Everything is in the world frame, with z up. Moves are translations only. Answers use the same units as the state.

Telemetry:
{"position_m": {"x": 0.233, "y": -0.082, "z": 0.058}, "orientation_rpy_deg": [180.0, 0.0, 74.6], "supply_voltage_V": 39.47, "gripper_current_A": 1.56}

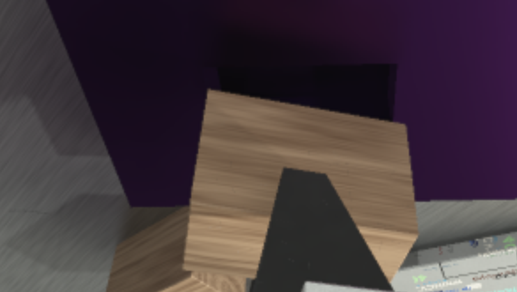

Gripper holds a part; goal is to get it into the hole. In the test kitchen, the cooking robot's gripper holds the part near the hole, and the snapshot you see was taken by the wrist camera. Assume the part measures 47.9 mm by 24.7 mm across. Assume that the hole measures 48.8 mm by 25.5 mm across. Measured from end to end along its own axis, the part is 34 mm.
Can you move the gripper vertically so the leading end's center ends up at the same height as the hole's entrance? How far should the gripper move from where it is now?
{"x": 0.000, "y": 0.000, "z": -0.013}
